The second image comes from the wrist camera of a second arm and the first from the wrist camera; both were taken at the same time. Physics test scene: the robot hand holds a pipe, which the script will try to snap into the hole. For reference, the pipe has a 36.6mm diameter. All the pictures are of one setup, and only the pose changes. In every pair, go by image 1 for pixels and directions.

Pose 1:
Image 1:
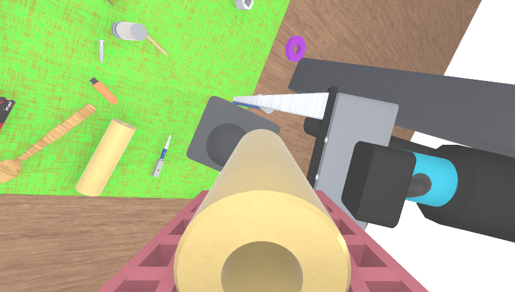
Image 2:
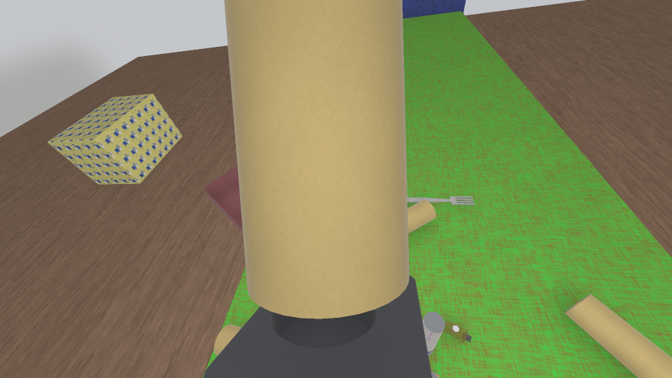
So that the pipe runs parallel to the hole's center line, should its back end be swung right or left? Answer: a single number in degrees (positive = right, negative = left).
4
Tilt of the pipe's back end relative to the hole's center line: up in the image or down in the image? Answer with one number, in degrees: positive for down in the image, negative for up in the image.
0
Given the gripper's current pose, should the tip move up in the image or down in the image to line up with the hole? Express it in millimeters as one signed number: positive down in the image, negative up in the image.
-2.1

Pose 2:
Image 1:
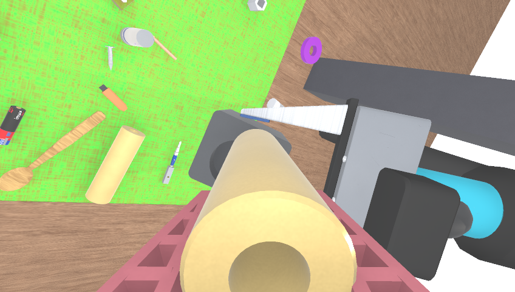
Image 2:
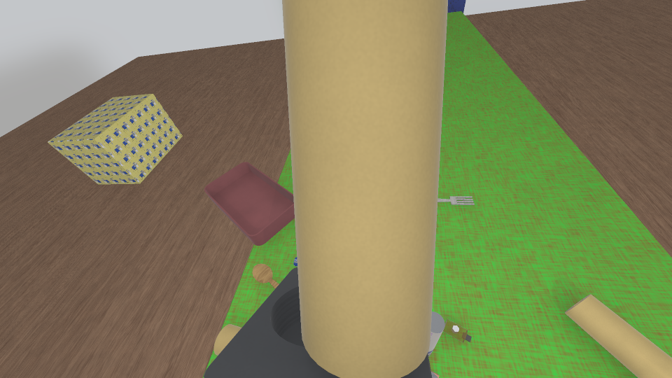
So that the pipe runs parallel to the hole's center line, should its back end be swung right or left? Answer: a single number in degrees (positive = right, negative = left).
-2
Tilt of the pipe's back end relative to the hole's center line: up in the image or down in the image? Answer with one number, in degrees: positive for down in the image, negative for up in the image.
0
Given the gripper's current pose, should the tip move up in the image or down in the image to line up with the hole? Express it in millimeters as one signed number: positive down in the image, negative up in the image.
9.3

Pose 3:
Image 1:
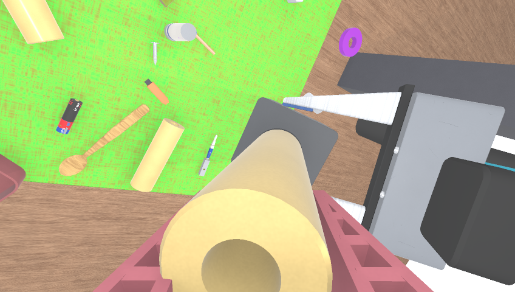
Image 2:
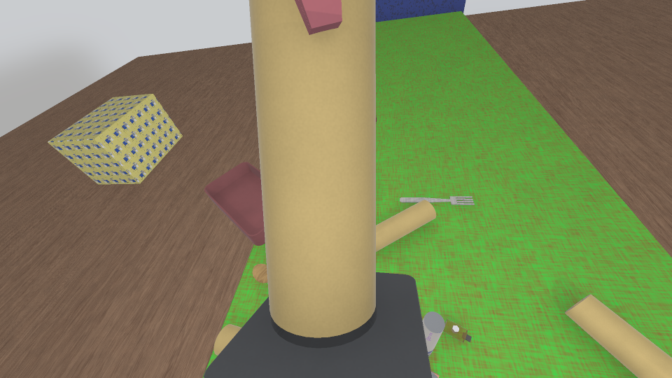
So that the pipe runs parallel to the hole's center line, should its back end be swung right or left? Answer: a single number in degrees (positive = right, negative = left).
0
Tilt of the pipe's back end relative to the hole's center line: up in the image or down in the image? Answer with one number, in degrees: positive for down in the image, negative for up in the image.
-1
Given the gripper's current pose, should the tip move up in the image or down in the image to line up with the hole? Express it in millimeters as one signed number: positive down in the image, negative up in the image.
-0.3

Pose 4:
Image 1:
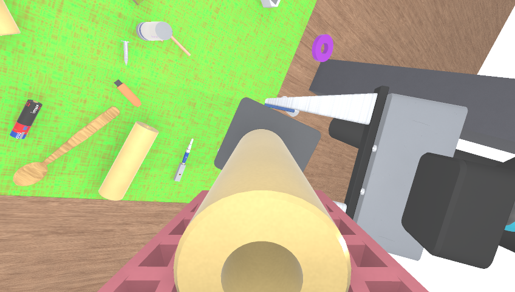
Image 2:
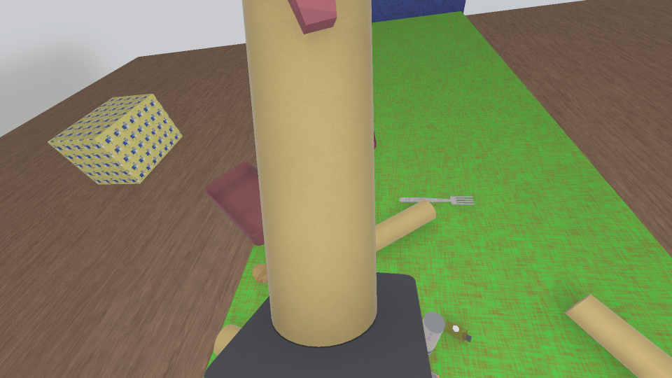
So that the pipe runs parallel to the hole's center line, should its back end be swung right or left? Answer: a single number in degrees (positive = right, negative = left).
-1
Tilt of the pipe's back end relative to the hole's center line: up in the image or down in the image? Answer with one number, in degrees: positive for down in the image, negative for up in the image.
1
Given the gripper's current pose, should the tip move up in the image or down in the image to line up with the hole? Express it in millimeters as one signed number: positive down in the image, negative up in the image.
0.1

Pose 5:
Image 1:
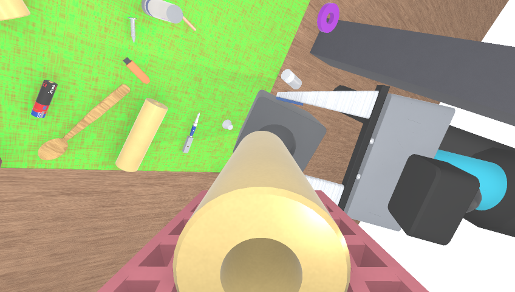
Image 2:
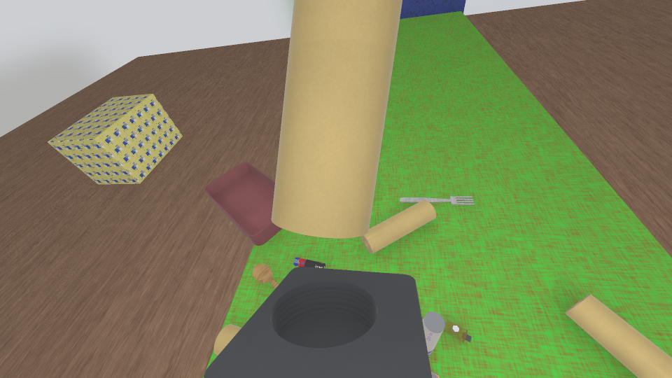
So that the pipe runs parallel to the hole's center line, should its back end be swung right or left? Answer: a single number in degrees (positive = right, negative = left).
-1
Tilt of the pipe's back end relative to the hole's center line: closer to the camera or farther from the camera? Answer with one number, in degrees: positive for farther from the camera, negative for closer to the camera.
-10
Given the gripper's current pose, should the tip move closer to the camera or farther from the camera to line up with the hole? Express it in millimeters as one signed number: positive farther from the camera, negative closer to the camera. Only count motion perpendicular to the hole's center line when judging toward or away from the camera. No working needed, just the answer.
2.5
